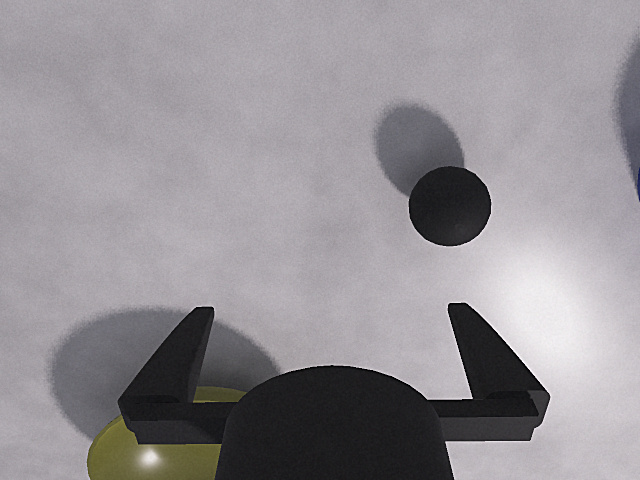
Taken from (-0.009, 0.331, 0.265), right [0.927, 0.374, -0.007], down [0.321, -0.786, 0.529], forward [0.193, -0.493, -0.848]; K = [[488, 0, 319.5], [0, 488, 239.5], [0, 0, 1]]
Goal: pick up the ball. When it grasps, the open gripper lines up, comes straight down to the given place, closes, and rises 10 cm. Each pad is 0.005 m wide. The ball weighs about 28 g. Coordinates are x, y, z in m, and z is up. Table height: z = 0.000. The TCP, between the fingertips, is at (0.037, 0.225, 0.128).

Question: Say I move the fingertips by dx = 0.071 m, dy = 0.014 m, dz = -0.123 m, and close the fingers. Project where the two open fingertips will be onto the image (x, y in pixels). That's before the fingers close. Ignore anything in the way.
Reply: (375, 193) and (520, 190)

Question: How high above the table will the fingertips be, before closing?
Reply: 0.005 m

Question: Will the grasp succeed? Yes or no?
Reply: Yes

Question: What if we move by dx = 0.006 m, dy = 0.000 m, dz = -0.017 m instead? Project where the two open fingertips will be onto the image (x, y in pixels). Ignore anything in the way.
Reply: (238, 287) and (452, 283)

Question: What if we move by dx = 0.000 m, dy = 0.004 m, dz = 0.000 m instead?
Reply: (217, 302) and (453, 298)

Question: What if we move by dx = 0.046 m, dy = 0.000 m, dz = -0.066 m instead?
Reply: (328, 250) and (499, 247)

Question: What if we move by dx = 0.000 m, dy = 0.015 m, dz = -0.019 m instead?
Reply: (234, 249) and (457, 245)

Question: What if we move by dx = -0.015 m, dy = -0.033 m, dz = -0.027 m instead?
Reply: (173, 314) and (366, 311)

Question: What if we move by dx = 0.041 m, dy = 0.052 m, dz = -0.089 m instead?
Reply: (360, 137) and (537, 133)

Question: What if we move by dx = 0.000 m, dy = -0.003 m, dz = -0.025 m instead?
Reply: (224, 275) and (431, 271)
